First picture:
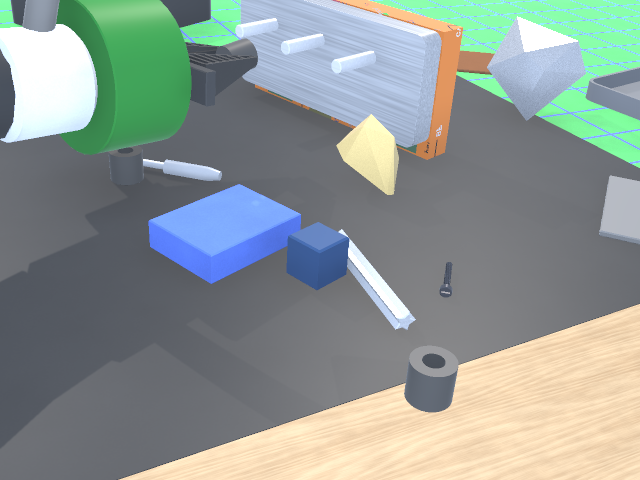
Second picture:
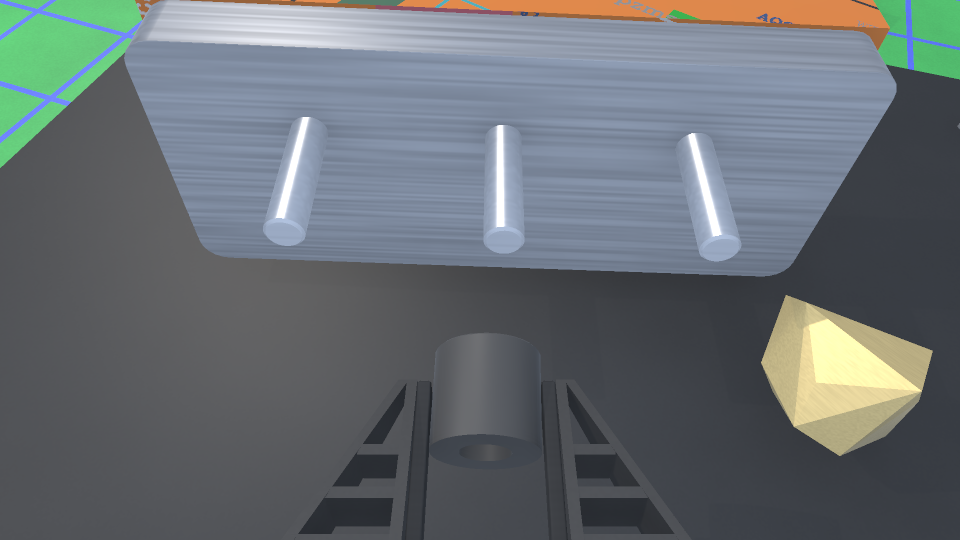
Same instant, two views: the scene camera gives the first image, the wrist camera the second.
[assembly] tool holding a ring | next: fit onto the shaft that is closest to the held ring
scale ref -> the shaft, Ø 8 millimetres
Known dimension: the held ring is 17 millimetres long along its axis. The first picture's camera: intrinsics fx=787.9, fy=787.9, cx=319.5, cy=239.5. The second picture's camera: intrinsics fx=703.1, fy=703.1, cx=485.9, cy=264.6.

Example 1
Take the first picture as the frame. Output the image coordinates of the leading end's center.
[248, 53]

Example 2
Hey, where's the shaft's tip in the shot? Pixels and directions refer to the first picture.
[284, 48]

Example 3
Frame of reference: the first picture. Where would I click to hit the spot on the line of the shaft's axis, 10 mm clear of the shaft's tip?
[272, 51]

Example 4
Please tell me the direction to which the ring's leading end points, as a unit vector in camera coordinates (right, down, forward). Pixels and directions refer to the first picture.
[0.72, -0.41, 0.56]

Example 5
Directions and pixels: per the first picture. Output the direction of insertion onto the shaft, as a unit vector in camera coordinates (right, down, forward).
[0.71, -0.32, 0.63]

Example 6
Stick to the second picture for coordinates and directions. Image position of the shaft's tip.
[504, 242]

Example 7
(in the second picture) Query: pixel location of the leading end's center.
[487, 355]

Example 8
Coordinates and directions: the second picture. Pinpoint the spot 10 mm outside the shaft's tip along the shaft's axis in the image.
[504, 283]

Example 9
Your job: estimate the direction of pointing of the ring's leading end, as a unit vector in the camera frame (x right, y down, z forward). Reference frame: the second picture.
[0.03, -0.84, 0.53]

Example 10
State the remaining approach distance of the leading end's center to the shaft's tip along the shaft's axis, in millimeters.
25.9 mm

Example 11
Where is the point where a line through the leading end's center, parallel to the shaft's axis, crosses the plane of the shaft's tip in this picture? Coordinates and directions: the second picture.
[489, 240]

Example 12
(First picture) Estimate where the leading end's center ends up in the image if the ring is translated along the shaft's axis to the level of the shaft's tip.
[281, 46]

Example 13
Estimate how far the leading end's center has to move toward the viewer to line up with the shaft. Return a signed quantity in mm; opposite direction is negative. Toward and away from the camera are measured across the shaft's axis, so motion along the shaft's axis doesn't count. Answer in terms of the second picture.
-0.7

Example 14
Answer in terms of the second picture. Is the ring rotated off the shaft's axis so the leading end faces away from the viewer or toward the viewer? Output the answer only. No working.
toward

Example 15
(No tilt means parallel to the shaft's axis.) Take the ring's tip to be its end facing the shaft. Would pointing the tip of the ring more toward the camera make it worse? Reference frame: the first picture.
Yes

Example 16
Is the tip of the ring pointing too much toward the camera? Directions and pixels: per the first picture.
Yes

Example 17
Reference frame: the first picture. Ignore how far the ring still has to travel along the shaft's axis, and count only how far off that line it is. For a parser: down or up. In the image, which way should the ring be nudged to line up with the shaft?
down

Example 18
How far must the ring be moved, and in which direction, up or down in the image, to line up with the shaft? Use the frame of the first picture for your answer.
1.6 mm down
